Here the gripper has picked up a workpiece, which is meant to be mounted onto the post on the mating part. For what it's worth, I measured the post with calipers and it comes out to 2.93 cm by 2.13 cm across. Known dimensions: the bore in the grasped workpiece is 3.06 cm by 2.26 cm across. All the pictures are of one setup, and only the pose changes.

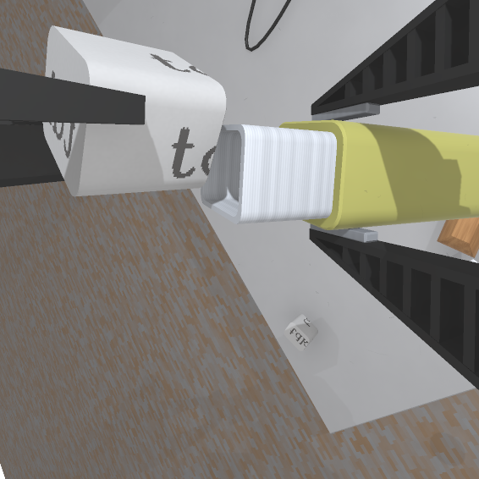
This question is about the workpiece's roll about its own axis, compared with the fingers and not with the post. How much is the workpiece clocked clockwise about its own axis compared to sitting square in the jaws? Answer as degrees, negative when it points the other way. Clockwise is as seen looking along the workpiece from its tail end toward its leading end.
24
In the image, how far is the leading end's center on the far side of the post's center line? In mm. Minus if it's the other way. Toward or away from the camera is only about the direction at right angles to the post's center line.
6.3
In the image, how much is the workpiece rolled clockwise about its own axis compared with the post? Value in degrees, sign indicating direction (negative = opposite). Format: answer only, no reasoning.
23
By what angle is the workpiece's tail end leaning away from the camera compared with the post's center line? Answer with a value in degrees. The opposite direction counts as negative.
-14
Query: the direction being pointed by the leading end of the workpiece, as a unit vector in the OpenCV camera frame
[0.72, -0.03, 0.69]

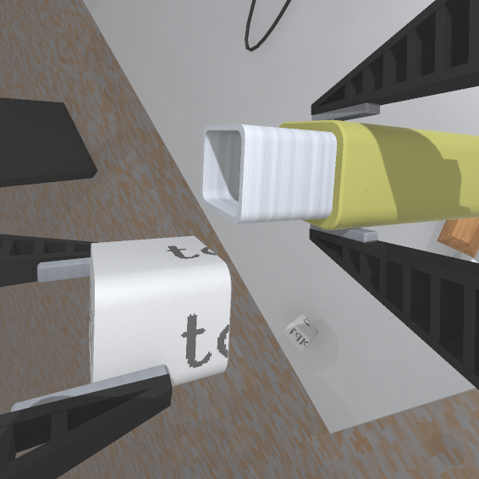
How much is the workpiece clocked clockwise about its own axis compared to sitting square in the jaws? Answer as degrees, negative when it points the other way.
-17
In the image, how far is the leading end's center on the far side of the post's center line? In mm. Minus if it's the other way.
11.1
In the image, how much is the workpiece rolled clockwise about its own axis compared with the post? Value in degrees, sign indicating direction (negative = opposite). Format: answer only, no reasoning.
-1
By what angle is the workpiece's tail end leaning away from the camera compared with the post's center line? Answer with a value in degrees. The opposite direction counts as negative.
-1
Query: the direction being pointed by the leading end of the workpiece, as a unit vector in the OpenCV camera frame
[0.86, 0.02, 0.50]

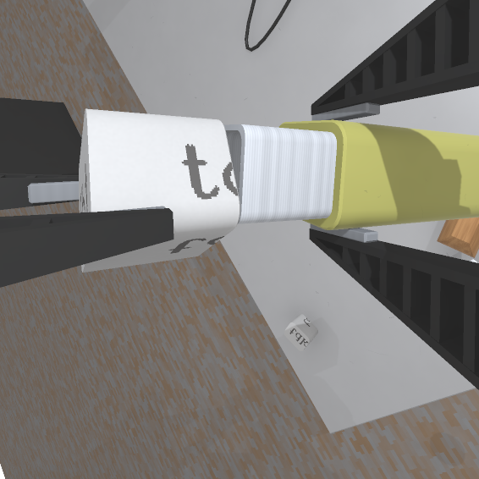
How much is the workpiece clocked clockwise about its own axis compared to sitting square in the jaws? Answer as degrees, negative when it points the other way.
-30
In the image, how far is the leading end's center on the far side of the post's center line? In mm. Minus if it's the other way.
0.9
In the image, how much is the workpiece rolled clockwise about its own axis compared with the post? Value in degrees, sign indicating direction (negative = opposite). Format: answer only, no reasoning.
-30
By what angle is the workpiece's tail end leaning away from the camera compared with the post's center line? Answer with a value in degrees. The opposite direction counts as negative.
-3
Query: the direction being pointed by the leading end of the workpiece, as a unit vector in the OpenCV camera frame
[0.84, -0.01, 0.54]

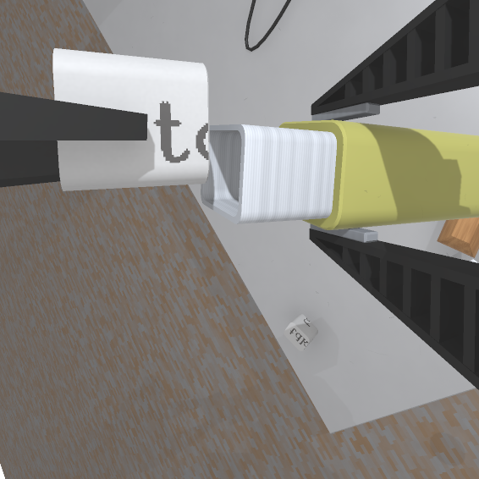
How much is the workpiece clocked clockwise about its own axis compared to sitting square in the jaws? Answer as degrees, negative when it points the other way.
0
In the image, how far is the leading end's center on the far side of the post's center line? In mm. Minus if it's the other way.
3.4
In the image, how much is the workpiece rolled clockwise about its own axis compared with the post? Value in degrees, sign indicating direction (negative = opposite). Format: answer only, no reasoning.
0
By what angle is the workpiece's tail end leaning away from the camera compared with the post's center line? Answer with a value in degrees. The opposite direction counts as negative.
3
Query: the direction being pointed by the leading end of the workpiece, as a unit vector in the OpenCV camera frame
[0.89, -0.04, 0.44]

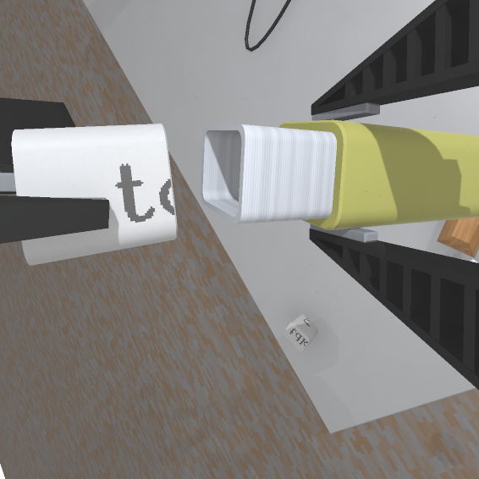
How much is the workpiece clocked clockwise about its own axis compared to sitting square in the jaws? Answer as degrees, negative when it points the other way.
-11
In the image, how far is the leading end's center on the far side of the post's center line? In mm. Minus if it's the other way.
7.9
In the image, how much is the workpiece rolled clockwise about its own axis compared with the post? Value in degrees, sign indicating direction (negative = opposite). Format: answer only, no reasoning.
-11
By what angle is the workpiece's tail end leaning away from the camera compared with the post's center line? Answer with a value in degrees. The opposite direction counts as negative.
4
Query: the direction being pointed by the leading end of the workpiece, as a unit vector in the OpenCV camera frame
[0.90, -0.11, 0.43]

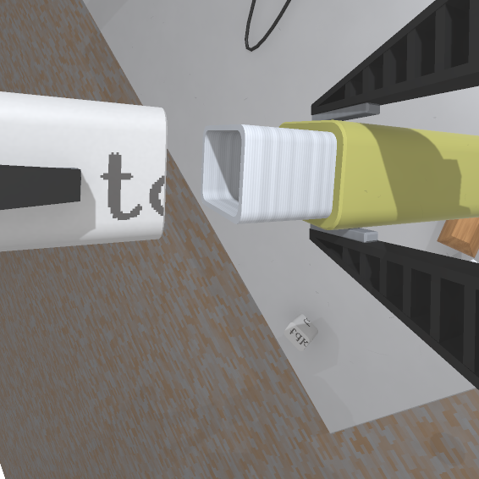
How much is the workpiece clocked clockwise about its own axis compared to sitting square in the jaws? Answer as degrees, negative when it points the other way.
0
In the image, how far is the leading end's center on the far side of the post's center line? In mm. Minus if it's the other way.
0.0
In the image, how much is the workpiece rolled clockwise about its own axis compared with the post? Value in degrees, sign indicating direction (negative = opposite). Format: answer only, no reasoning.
0
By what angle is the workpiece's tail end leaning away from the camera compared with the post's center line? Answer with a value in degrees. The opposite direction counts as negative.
0
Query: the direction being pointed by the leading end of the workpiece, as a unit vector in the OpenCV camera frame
[0.87, 0.01, 0.50]

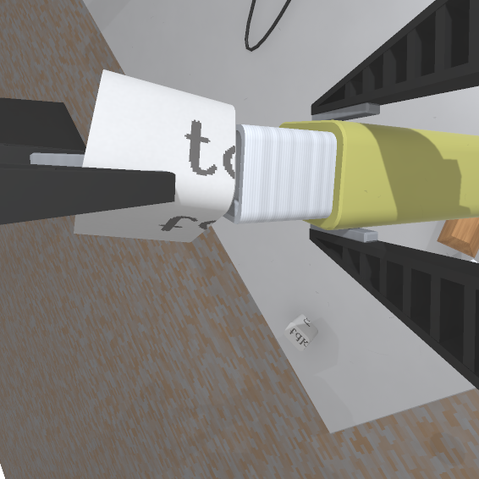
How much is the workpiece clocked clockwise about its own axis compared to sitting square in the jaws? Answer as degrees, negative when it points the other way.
-29
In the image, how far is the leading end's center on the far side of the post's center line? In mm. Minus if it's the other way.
-0.3
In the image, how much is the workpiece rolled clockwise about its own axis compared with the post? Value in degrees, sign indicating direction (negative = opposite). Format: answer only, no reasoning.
-29
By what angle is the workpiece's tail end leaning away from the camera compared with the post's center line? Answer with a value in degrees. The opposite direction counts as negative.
2
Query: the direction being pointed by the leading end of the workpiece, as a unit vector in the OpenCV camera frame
[0.87, 0.17, 0.47]

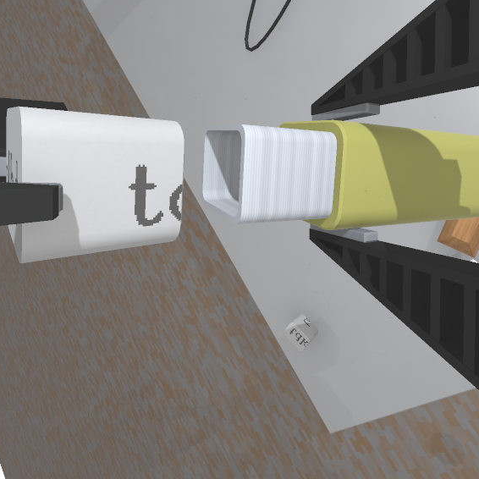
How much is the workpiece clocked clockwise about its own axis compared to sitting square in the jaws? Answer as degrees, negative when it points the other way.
0
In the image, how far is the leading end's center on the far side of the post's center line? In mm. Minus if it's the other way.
4.6
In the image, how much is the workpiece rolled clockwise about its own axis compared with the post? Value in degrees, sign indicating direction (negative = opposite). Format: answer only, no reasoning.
1
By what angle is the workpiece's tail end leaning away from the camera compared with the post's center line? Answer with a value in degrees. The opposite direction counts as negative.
-12
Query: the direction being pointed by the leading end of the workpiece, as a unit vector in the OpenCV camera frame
[0.75, -0.01, 0.66]
